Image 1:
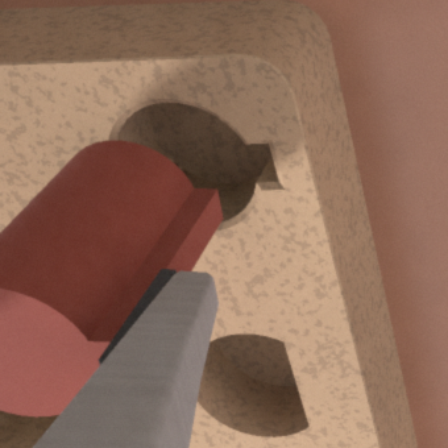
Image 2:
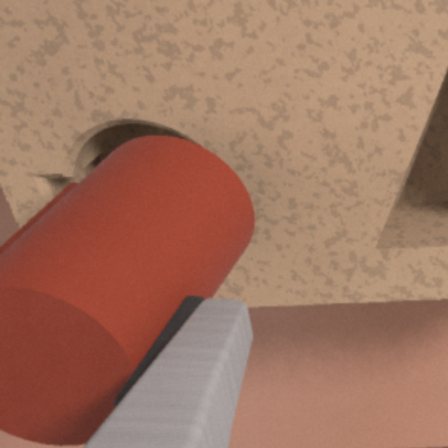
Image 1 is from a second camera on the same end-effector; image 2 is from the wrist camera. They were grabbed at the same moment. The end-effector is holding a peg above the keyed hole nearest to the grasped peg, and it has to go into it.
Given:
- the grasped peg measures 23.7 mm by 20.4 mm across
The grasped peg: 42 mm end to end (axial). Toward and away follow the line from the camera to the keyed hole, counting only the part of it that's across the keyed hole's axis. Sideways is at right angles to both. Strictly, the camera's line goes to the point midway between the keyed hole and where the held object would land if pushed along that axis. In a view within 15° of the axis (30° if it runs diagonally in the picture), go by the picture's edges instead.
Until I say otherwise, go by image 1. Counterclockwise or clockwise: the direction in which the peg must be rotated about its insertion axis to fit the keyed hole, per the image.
counterclockwise

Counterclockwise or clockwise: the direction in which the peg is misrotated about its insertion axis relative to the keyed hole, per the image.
clockwise

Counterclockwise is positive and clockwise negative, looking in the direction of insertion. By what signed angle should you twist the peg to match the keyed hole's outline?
+6°

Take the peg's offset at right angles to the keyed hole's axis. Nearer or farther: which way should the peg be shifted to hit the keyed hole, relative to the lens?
Nearer

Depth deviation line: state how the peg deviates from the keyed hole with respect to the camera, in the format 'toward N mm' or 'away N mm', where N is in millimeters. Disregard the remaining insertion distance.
away 6.0 mm

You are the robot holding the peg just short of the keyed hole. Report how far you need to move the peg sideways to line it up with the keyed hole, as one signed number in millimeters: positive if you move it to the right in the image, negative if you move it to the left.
+3.3 mm
